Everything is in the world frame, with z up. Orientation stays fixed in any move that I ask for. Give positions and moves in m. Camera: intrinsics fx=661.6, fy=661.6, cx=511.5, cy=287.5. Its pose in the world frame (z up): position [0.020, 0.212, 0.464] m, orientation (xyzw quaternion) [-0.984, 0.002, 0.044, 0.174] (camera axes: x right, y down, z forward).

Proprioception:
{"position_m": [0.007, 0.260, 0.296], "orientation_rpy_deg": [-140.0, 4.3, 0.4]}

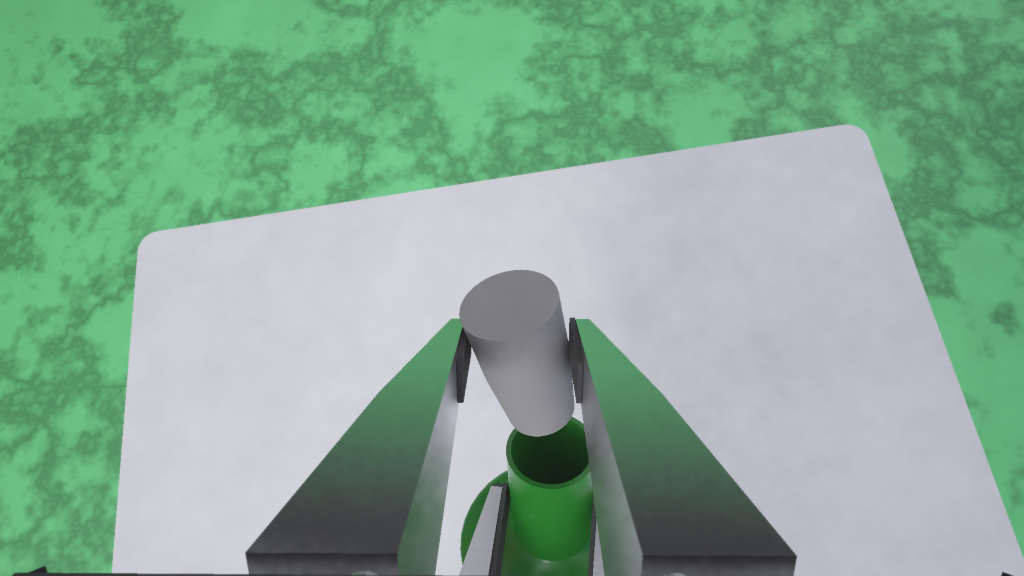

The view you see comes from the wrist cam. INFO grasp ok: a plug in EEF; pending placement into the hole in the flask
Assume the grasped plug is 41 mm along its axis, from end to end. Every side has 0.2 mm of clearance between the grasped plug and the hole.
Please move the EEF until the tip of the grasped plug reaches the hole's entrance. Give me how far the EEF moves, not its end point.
[0.002, -0.010, -0.013]

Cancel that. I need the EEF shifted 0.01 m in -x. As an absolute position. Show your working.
Now at [0.007, 0.260, 0.296]
Move by [-0.010, 0.000, 0.000]
x: 0.007 - 0.010 = -0.003
y: 0.260 + 0.000 = 0.260
z: 0.296 + 0.000 = 0.296
Answer: [-0.003, 0.260, 0.296]
